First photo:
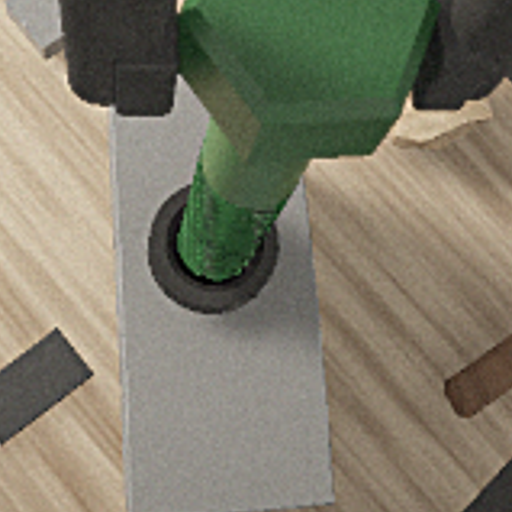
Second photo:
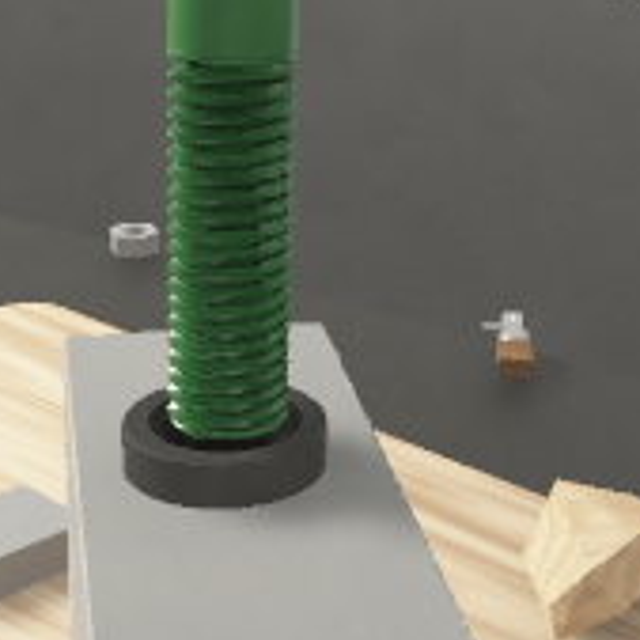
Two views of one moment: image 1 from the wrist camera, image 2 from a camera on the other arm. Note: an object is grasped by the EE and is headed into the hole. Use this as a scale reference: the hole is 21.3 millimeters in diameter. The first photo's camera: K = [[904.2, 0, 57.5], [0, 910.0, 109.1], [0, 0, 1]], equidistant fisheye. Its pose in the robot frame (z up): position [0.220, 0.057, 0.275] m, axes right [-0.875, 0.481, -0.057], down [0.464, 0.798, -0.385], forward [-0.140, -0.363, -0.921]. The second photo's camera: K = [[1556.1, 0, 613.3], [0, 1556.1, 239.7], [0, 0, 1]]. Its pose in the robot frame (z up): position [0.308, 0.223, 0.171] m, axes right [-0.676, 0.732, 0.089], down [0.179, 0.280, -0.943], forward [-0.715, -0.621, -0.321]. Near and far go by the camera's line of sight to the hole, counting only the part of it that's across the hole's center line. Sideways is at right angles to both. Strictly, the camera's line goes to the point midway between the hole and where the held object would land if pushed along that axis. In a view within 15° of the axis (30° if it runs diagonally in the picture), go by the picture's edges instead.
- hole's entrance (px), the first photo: (214, 243)
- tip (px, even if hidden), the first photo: (216, 243)
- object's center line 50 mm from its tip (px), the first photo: (243, 181)
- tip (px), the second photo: (228, 417)
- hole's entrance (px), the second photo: (226, 418)
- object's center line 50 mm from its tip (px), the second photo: (231, 130)
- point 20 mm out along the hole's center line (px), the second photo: (227, 307)
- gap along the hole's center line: 0 mm
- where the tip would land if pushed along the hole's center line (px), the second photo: (228, 418)
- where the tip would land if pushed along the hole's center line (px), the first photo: (216, 243)
